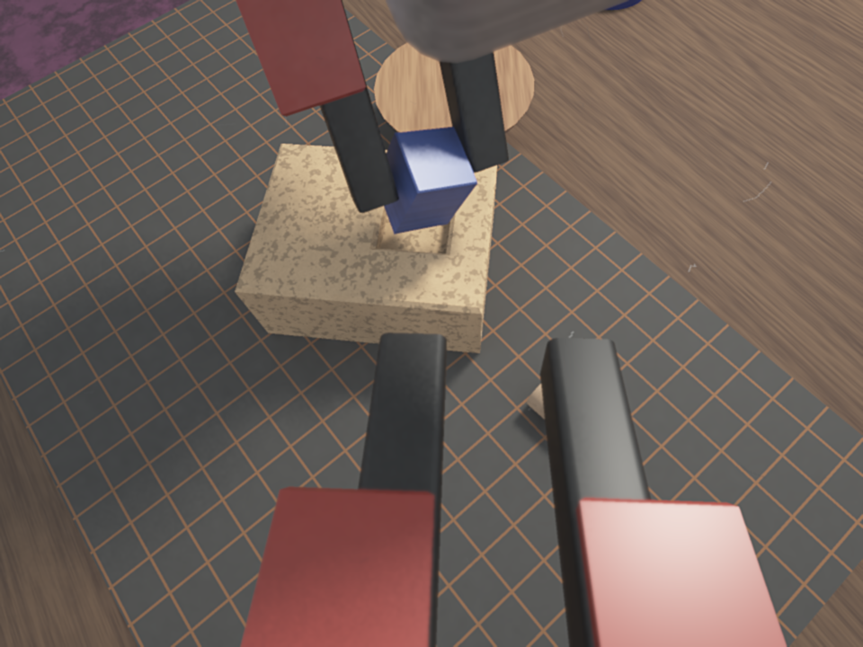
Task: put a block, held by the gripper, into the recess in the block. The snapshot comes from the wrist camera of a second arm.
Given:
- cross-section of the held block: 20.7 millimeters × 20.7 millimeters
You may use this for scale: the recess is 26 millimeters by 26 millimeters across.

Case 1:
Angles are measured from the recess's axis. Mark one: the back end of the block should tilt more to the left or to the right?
left
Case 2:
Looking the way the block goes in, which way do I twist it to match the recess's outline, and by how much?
Clockwise, 29°
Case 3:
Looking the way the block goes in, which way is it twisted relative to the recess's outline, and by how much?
Counterclockwise, 29°
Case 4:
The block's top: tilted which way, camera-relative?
Toward the camera.
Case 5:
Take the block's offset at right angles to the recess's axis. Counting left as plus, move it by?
-1 mm
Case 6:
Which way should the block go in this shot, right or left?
It should go right.
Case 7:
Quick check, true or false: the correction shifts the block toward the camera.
False
